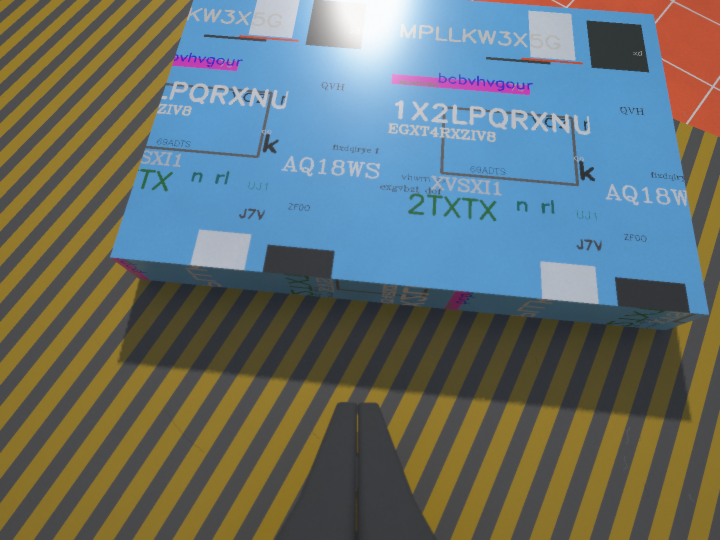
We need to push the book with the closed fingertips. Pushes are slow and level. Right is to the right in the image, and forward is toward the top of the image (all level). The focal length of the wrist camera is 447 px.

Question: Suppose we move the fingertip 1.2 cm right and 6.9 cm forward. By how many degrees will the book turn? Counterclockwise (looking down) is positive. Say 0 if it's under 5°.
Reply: 0
